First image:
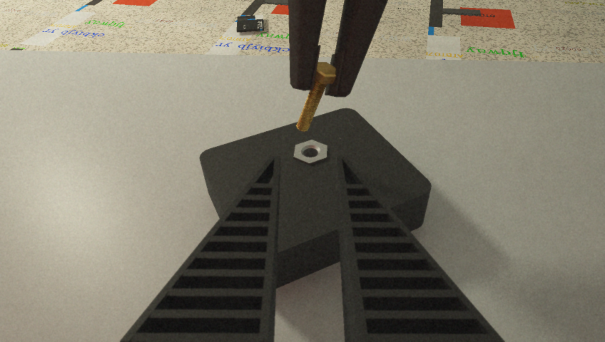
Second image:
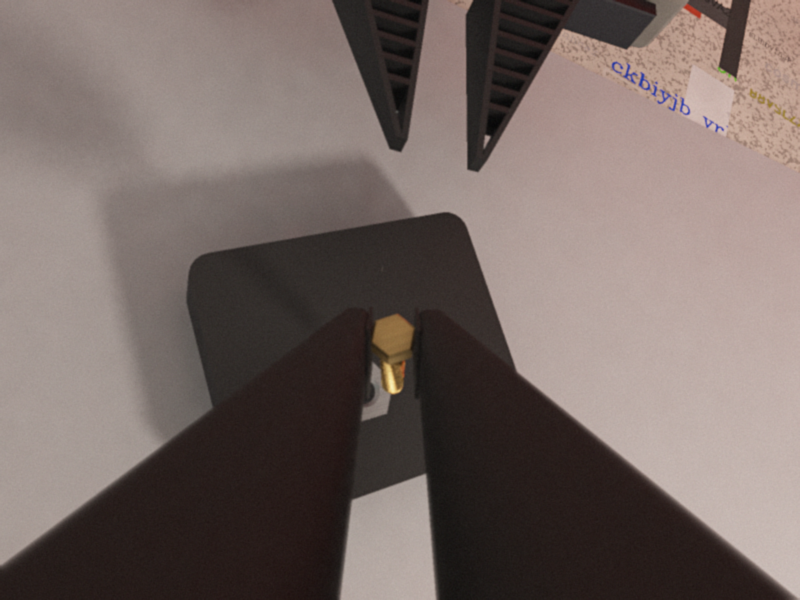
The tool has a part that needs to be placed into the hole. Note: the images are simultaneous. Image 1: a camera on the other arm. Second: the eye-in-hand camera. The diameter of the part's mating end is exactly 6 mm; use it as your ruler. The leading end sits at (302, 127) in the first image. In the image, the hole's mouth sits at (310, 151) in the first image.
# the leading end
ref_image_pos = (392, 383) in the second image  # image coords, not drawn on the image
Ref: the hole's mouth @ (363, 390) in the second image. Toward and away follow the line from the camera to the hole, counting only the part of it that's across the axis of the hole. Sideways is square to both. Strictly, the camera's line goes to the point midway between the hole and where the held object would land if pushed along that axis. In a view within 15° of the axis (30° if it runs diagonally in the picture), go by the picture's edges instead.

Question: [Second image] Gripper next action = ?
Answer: Swing the part's rear end 15.7° toward the bottom of the picture and 12.3° to the far side, pivoting on its leading end. Move the part 2 mm toward the top of the picture and 3 mm to the near side. Then slide it straight in.
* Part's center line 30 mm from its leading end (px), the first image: (323, 75)
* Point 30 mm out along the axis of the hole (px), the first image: (308, 98)
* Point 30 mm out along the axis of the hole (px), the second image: (398, 370)
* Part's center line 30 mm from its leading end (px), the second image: (392, 341)
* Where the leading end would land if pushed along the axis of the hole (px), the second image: (375, 391)
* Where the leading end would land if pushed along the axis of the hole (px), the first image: (303, 151)
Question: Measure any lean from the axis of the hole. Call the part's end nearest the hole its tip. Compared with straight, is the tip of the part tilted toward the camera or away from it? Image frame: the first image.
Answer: The tip is tilted 6.0° away from the camera.
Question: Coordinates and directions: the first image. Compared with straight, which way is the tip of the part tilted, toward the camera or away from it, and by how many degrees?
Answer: Away from the camera, 6.0°
